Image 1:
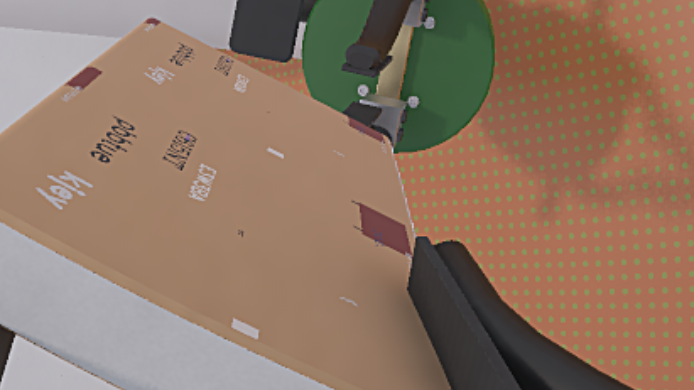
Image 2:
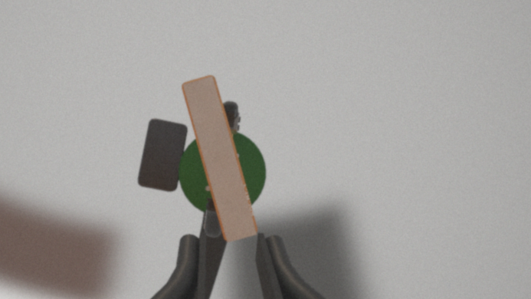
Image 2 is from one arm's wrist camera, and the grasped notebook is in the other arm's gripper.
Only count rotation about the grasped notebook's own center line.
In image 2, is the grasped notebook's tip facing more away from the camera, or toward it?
toward

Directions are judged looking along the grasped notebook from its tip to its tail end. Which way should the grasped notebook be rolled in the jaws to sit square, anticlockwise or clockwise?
clockwise
